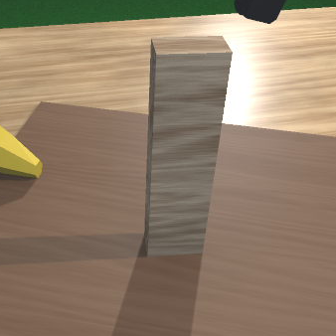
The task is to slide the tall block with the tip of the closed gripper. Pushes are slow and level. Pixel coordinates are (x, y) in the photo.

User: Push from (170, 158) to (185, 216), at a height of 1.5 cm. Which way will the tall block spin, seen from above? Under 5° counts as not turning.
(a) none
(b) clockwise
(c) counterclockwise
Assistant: b
